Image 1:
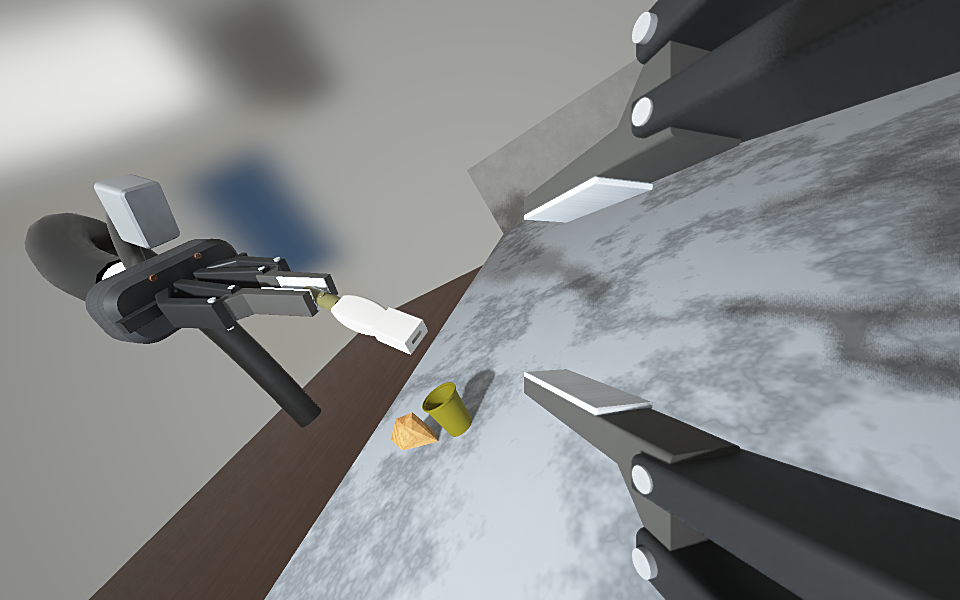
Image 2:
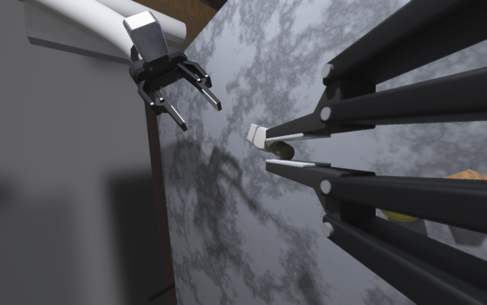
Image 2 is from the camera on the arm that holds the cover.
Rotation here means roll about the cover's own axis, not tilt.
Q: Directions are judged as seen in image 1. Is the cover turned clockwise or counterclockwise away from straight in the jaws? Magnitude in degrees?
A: Counterclockwise, 16°

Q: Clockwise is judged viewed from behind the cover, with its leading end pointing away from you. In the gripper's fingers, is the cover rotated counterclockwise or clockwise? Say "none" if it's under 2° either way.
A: Clockwise
